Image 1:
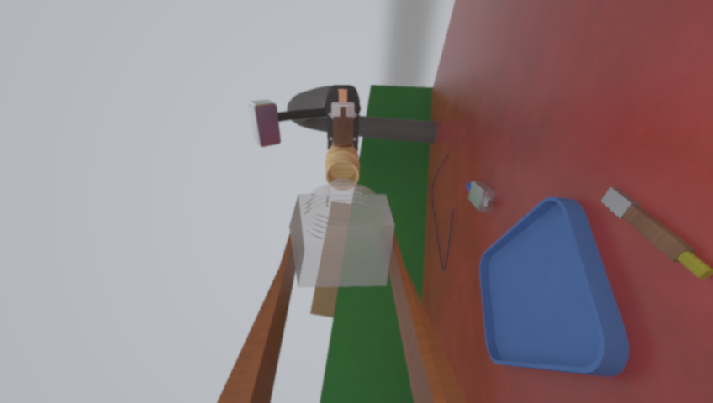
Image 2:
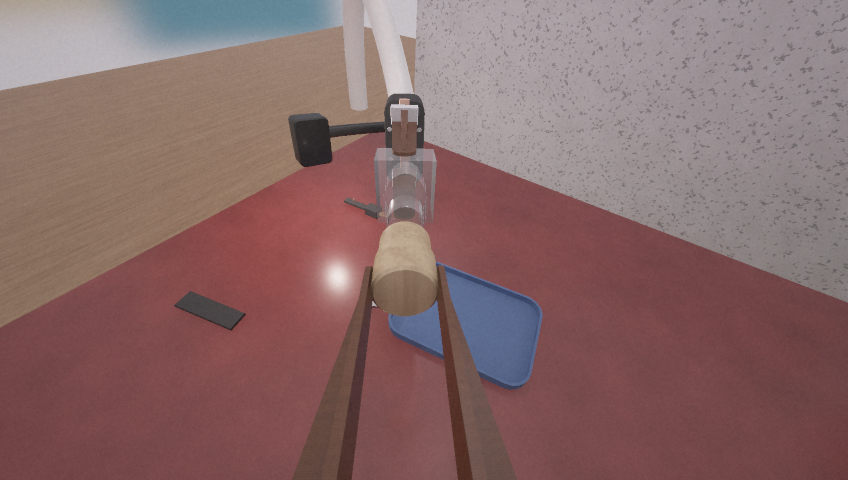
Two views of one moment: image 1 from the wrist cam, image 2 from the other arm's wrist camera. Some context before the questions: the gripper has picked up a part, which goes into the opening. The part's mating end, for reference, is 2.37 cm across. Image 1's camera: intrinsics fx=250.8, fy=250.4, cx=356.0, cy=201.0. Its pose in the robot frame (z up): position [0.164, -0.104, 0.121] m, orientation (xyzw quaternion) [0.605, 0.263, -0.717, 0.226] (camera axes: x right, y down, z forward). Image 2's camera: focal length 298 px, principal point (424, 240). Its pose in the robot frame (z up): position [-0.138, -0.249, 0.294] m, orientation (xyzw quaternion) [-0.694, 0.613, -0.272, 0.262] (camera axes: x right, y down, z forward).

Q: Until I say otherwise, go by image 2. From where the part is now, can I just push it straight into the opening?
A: Yes. It's lined up and straight, so slide it straight in.
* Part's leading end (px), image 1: (342, 190)
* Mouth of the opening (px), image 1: (342, 176)
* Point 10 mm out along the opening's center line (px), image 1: (342, 181)
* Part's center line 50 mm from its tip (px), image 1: (342, 229)
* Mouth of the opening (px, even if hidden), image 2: (405, 242)
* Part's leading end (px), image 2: (405, 222)
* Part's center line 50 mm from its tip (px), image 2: (405, 191)
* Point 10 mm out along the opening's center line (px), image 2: (405, 233)
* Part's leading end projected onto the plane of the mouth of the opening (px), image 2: (405, 242)
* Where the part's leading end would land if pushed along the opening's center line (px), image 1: (342, 176)
